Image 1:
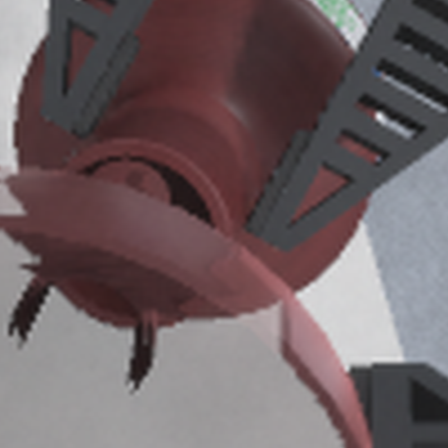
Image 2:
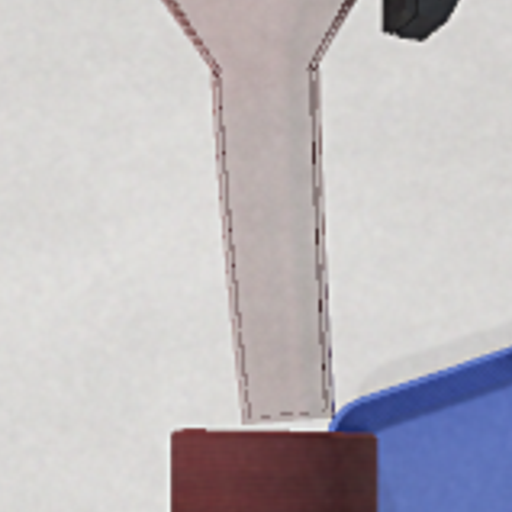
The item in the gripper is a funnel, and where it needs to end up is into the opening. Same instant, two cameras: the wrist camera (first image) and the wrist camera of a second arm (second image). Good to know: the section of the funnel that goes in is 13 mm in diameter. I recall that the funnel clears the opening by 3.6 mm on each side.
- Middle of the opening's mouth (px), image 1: x=131, y=238
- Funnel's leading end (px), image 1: x=126, y=202
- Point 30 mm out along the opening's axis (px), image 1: x=70, y=332
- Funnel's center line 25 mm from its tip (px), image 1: x=102, y=275
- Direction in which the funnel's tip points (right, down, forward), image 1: [-0.08, -0.19, 0.98]
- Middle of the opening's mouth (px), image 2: x=275, y=432
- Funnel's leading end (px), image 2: x=288, y=421
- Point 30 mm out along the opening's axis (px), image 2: x=283, y=180
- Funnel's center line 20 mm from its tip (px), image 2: x=274, y=243
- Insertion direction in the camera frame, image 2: [0.00, 0.99, -0.16]
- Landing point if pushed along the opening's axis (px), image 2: x=288, y=432
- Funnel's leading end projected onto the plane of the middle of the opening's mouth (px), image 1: x=128, y=200
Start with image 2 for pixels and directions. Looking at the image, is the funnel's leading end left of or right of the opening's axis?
Right
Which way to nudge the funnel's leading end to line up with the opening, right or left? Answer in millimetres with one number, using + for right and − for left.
-1.5
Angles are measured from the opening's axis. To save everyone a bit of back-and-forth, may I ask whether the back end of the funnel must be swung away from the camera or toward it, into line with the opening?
Away
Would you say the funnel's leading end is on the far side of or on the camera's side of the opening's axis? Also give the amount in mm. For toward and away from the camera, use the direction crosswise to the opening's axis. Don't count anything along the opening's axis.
4.4 mm to the camera's side
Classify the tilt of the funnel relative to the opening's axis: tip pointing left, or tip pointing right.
Right
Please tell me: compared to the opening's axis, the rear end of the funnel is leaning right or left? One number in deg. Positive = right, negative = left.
-6
